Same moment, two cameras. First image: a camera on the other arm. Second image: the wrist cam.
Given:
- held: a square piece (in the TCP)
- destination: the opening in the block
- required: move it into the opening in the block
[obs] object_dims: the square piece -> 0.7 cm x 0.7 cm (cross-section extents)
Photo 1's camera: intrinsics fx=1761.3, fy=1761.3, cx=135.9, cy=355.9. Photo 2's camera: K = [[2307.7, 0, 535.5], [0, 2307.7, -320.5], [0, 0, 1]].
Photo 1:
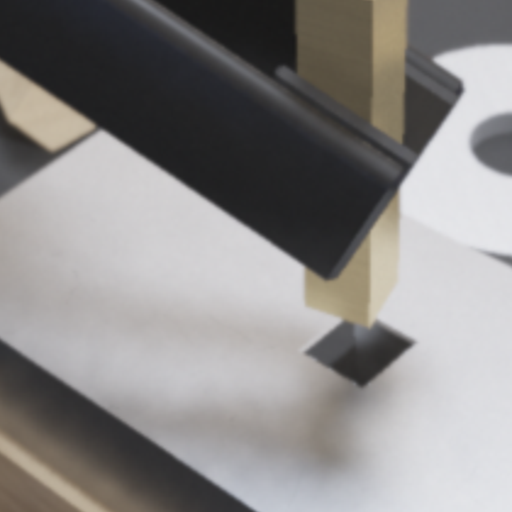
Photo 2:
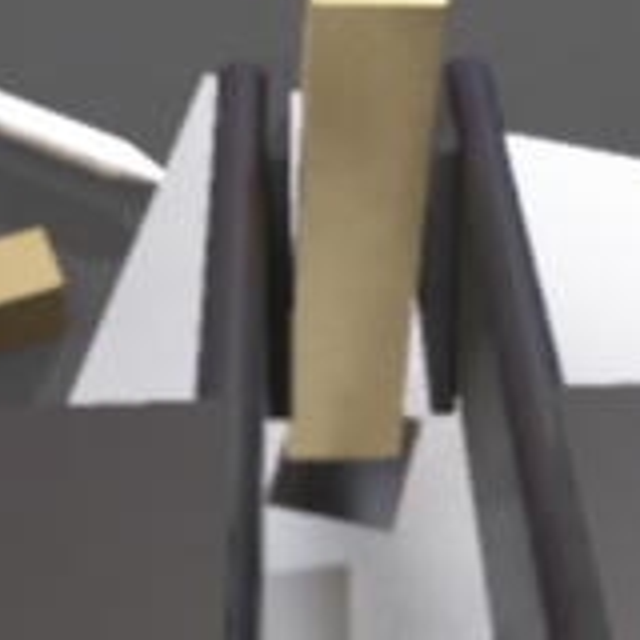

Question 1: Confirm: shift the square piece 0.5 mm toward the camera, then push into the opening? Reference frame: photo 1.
No. Tilt the square piece's rear end 3 degrees away from the camera, pivoting on its tip. Turn it 16 degrees clockwise, as seen from its rear end. Then make that move, and slide it straight in.
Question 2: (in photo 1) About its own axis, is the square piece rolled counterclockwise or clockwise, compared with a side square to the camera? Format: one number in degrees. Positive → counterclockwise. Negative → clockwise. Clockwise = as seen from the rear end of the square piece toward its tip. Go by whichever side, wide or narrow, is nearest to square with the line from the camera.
-24
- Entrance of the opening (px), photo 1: (358, 346)
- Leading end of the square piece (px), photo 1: (351, 293)
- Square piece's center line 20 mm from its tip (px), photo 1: (351, 139)
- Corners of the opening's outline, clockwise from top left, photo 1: (302, 350), (354, 308), (414, 342), (362, 385)
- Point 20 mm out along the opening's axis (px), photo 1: (351, 192)
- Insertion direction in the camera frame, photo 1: [0.12, 0.72, 0.69]
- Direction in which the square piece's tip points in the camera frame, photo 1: [0.09, 0.68, 0.73]
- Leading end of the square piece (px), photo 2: (341, 410)
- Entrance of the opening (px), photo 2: (344, 461)
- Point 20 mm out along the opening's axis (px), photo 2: (348, 273)
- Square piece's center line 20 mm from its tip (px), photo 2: (358, 197)
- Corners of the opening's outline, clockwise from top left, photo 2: (302, 397), (417, 422), (388, 528), (268, 502)
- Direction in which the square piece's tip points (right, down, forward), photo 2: [-0.10, 0.81, 0.58]
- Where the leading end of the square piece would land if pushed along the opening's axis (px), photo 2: (340, 470)
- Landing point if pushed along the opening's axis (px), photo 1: (353, 342)
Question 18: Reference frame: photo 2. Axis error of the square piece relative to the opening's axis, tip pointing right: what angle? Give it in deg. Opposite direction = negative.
-2
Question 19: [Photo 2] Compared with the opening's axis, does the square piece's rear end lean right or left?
Right
